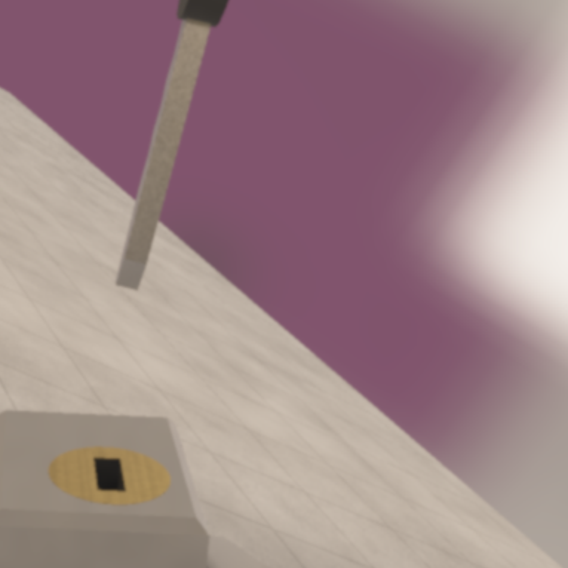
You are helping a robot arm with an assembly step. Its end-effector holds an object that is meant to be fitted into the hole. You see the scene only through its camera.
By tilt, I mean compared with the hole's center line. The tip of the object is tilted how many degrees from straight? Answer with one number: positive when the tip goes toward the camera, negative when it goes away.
+2.8°
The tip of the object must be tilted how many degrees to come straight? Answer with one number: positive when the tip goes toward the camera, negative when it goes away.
-2.8°
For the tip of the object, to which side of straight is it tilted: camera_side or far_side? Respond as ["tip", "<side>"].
["tip", "camera_side"]
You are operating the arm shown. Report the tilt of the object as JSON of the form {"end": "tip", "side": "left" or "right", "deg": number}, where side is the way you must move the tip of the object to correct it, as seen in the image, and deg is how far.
{"end": "tip", "side": "right", "deg": 10.1}
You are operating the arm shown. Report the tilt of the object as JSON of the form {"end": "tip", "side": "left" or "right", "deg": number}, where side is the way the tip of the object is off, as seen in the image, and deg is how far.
{"end": "tip", "side": "left", "deg": 10.1}
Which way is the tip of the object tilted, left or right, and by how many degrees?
Left, 10.1 degrees
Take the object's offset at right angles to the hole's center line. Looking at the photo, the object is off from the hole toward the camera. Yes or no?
Yes
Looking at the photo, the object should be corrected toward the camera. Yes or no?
No
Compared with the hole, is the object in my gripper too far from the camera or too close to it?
It's too close to the camera.
